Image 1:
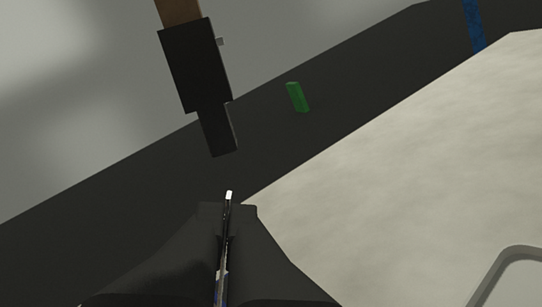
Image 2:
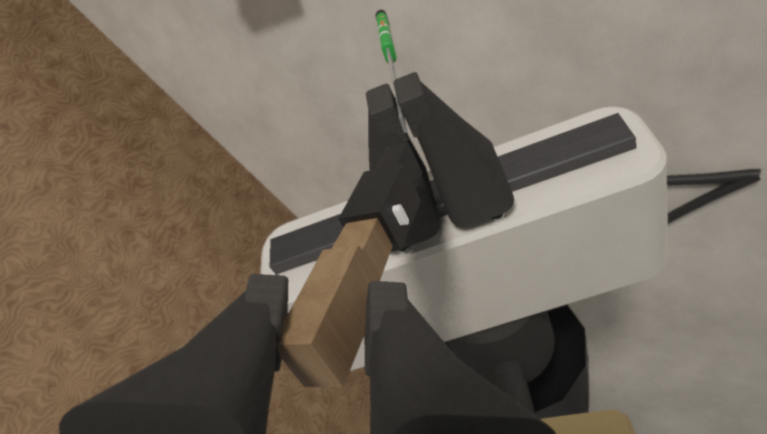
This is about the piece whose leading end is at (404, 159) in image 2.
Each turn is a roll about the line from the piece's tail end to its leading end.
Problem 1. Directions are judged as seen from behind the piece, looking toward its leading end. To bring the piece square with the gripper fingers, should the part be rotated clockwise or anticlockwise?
Clockwise
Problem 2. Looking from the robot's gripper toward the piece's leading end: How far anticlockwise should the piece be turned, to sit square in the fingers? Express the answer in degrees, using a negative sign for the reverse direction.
-32
